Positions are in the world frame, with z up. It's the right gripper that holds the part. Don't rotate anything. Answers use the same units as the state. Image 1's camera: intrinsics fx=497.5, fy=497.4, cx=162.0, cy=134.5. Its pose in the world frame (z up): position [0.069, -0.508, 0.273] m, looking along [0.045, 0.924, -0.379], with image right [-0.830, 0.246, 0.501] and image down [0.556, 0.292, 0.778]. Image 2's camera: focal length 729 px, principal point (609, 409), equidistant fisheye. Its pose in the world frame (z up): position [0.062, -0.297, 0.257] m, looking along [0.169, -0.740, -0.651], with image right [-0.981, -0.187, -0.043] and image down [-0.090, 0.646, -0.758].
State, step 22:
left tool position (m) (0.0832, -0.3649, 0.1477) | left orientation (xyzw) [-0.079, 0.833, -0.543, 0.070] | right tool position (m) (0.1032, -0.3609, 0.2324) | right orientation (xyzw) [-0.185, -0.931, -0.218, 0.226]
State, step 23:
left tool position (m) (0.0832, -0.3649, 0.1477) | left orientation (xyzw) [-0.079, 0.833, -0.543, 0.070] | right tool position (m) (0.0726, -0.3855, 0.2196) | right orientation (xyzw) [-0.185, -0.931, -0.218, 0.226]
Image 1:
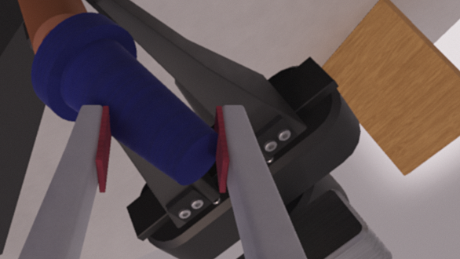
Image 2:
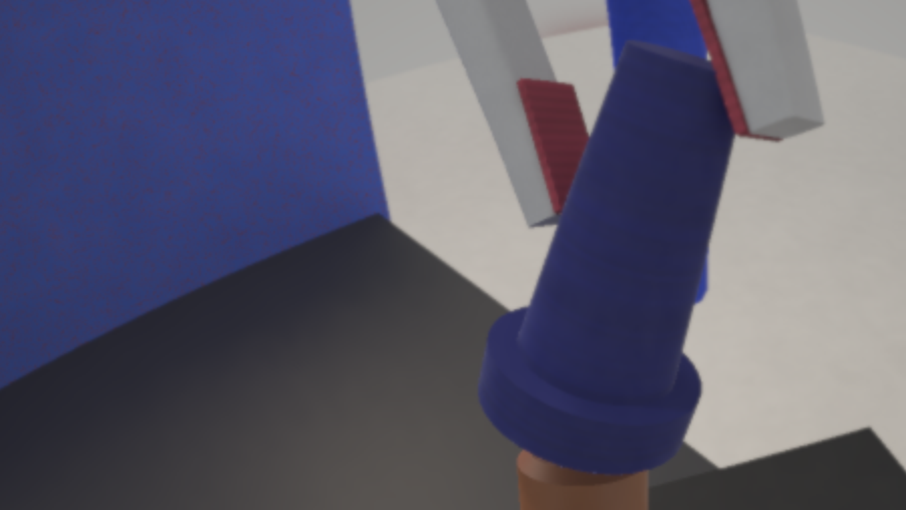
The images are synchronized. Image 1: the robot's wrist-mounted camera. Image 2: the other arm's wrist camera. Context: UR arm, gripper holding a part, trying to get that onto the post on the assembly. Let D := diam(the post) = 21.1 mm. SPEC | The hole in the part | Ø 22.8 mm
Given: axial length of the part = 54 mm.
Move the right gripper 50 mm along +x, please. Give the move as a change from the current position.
(0.0500, 0.0000, 0.0000)
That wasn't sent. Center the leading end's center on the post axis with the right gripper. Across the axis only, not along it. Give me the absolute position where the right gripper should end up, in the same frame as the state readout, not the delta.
(0.0733, -0.3870, 0.2190)
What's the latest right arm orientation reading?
[-0.185, -0.931, -0.218, 0.226]
